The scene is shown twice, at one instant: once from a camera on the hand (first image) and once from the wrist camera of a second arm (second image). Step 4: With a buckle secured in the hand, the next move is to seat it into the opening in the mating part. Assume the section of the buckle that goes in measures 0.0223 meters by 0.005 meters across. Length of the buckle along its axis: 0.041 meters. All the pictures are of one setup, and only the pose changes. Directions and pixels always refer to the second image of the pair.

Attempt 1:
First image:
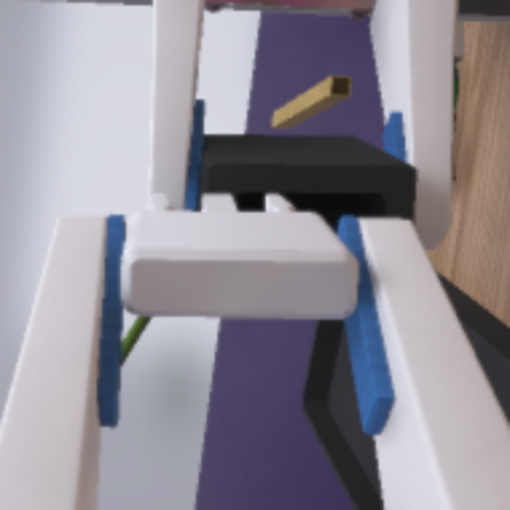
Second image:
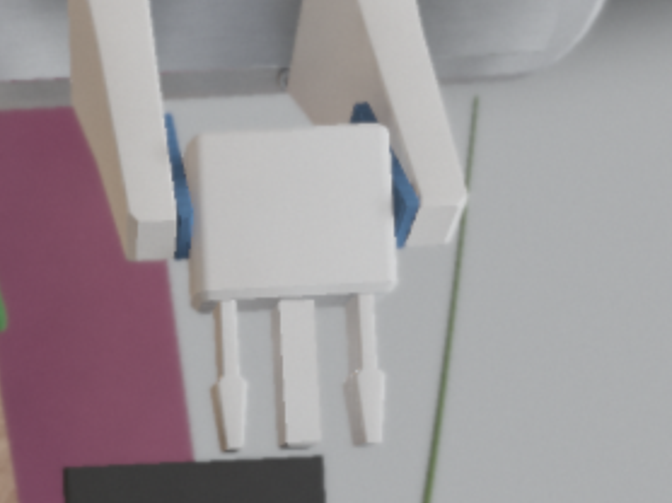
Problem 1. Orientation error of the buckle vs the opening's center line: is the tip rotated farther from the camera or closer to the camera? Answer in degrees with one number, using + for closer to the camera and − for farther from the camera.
1

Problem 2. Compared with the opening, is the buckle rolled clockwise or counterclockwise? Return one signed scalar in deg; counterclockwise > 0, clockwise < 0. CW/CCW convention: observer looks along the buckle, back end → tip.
0

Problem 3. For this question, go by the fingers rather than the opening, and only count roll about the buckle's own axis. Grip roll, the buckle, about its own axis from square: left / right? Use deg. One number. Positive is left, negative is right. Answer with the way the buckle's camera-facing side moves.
0

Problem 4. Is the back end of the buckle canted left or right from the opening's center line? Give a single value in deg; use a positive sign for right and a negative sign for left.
0

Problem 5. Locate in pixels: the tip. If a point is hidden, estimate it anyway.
[298, 448]

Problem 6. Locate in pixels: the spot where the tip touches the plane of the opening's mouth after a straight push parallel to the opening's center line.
[299, 460]

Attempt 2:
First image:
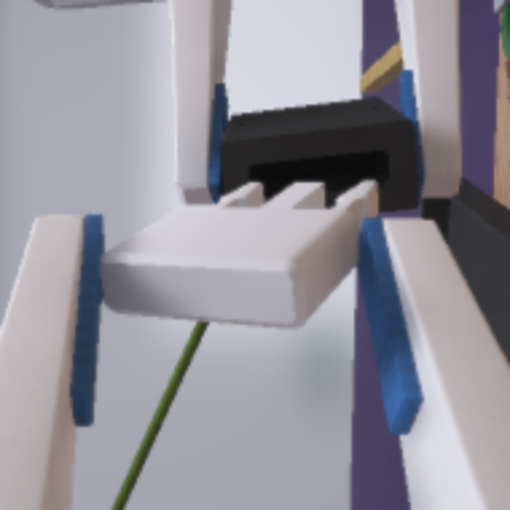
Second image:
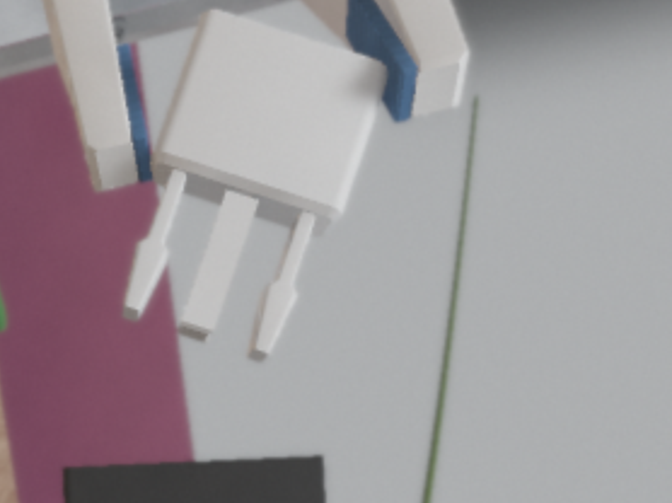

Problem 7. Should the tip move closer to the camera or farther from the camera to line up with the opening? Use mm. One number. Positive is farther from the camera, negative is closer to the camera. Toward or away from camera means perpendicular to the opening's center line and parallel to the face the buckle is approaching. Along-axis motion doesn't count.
-0.4

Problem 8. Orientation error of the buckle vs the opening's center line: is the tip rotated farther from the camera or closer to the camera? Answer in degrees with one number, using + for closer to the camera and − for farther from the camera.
5

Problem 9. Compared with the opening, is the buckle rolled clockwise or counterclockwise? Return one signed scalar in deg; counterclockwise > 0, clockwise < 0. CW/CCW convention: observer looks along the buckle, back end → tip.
-1

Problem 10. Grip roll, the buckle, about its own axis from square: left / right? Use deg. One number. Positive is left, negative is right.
-9

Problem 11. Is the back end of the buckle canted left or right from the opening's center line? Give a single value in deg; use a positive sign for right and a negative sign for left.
21

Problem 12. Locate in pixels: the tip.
[193, 334]

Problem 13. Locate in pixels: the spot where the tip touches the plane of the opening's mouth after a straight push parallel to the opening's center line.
[200, 465]

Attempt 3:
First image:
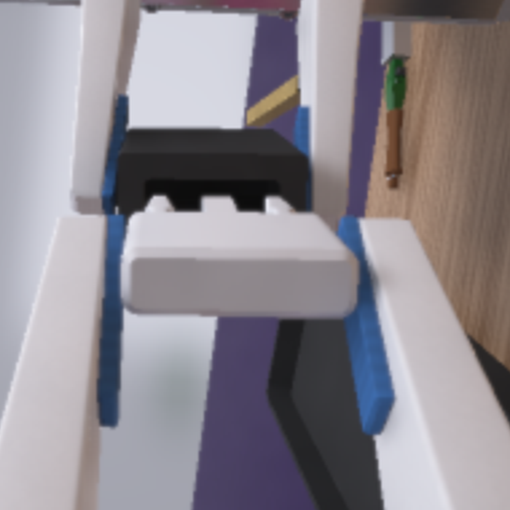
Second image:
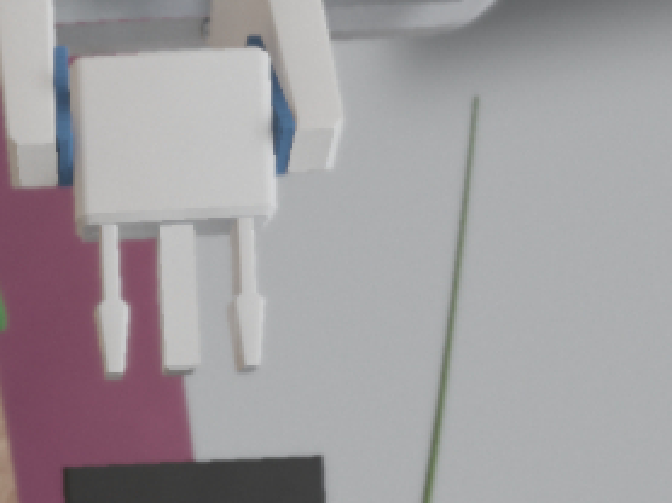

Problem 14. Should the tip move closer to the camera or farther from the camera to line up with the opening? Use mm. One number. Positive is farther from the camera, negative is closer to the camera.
0.0

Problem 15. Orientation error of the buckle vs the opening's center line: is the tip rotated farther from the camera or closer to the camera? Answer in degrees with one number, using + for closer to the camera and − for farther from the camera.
0

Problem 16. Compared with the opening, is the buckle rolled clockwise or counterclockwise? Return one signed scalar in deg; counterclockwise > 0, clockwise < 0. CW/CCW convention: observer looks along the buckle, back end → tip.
0

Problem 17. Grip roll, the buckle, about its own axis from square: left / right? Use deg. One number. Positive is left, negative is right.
0

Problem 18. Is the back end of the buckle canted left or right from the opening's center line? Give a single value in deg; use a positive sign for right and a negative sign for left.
0

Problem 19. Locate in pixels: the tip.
[181, 372]

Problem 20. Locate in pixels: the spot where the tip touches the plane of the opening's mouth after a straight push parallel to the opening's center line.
[185, 466]

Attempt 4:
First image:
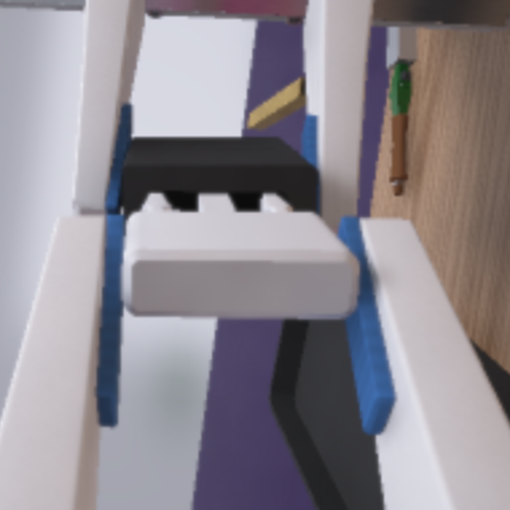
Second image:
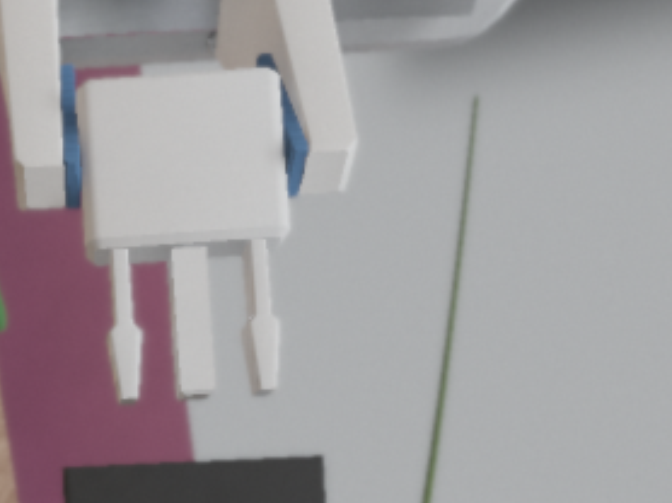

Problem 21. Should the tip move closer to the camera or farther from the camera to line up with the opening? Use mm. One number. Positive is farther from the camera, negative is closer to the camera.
1.6

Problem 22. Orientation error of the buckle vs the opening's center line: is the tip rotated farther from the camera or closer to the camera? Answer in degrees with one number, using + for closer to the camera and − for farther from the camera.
1

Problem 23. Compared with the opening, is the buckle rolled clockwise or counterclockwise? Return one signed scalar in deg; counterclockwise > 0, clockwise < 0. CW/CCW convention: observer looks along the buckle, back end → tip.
0

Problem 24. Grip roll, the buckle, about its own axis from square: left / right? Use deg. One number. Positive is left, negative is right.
0

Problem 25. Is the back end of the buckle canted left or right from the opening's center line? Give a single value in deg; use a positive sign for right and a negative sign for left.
-1

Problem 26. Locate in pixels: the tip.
[195, 397]

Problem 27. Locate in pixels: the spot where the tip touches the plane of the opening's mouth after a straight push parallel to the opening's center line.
[199, 464]

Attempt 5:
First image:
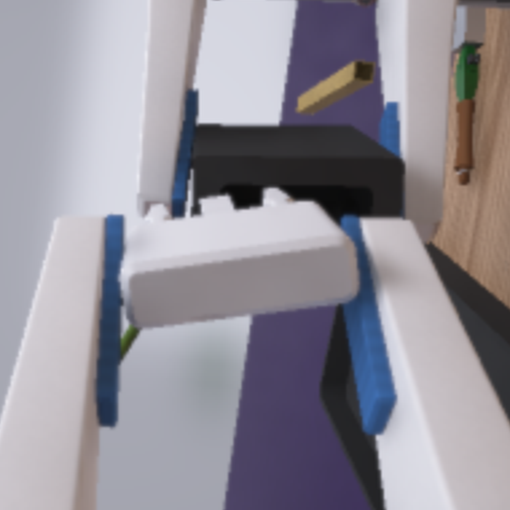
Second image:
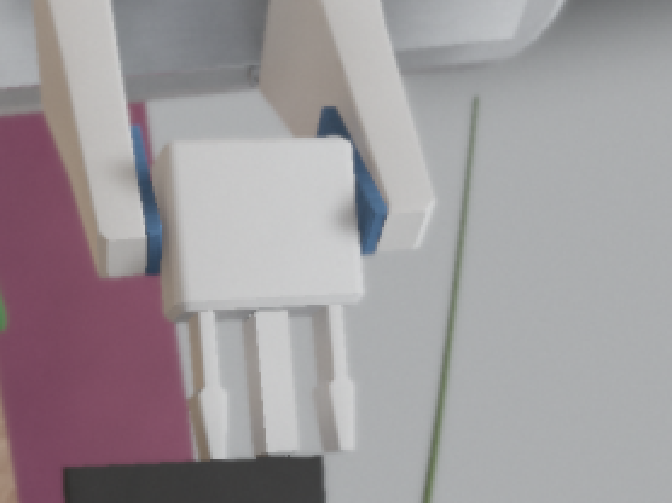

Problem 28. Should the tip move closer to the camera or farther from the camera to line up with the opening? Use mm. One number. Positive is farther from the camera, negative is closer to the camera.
-3.5

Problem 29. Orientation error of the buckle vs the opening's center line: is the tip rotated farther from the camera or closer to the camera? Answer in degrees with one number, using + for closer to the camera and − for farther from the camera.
-2

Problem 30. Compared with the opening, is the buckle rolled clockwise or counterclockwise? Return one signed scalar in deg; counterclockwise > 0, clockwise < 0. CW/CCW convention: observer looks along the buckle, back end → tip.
9

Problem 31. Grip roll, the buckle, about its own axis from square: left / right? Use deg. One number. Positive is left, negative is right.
-9

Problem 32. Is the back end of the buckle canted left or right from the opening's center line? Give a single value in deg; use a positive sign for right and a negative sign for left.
-2

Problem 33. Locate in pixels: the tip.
[276, 456]

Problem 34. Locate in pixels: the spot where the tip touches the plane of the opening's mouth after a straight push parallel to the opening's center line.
[276, 462]

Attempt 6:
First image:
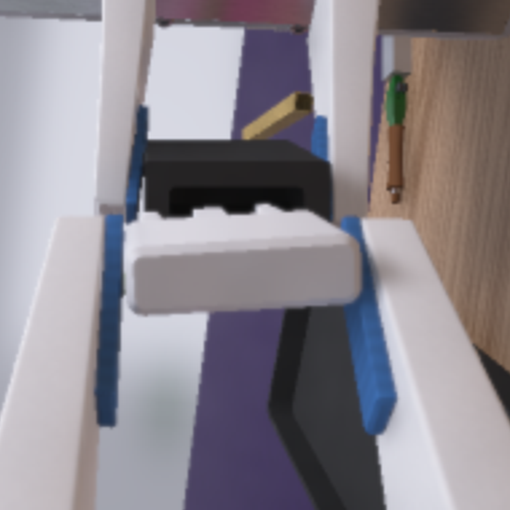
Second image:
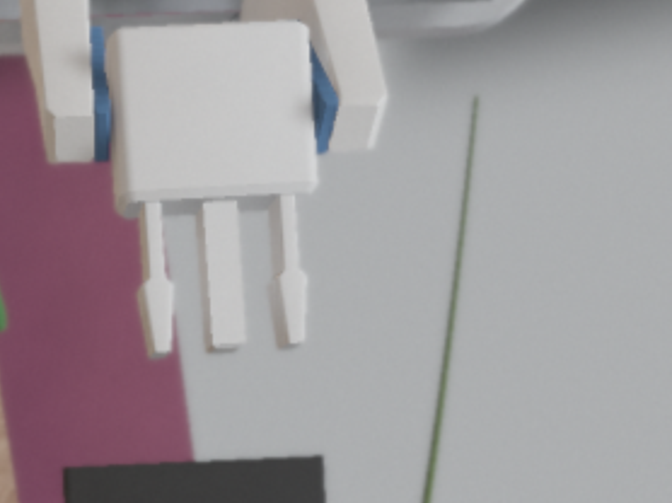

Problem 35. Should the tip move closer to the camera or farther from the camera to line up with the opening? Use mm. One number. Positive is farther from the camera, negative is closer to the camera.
-1.6

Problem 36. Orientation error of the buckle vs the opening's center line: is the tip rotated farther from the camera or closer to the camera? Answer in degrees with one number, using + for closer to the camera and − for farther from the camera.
-3

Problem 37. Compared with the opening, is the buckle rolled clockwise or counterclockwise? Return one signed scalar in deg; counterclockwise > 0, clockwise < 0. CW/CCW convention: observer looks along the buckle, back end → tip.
4

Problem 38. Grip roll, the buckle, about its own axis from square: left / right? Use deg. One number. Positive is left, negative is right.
-4

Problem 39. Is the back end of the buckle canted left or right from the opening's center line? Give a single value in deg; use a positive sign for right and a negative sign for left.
-1

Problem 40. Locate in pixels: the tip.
[225, 350]

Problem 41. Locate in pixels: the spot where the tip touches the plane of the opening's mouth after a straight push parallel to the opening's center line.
[230, 464]
